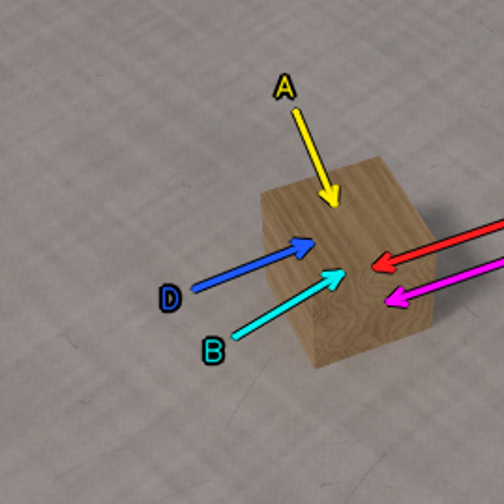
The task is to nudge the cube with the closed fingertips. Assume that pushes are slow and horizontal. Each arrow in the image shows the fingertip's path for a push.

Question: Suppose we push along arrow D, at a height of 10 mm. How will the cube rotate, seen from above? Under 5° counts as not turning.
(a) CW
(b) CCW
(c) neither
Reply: a
